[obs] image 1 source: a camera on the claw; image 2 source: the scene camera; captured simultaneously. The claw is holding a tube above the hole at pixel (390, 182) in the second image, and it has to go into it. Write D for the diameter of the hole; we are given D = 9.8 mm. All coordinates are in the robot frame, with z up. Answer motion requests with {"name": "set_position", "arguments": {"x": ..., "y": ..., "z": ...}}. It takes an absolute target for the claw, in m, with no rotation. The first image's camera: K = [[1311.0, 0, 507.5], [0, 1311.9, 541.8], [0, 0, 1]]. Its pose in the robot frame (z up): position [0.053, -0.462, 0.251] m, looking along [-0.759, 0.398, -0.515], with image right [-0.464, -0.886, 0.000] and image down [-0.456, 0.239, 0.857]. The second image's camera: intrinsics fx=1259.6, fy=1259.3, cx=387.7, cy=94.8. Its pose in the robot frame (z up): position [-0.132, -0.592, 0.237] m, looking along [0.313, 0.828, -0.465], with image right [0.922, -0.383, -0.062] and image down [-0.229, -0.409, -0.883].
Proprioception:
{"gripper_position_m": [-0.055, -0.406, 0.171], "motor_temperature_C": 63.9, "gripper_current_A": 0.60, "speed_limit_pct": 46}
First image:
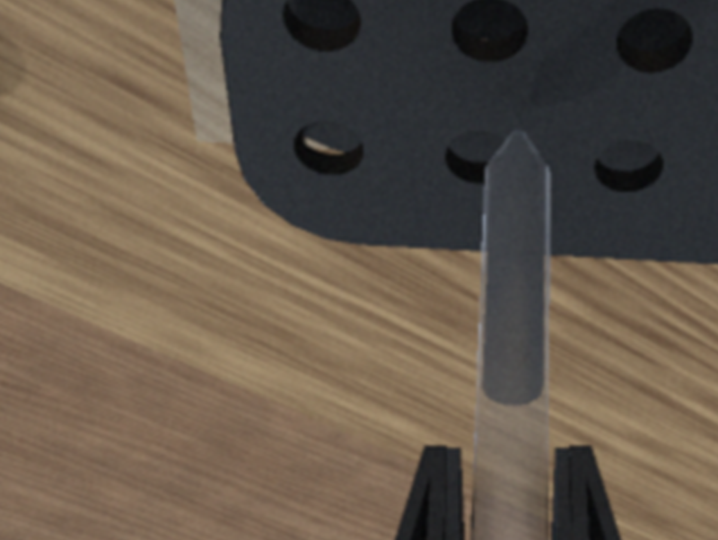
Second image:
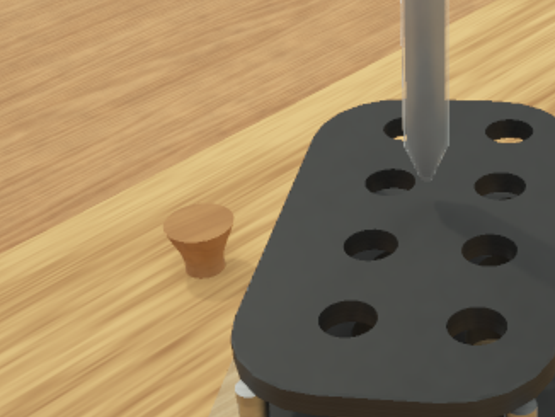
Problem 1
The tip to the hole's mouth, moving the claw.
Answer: {"name": "set_position", "arguments": {"x": -0.059, "y": -0.398, "z": 0.167}}

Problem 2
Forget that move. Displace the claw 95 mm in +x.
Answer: {"name": "set_position", "arguments": {"x": 0.040, "y": -0.406, "z": 0.171}}
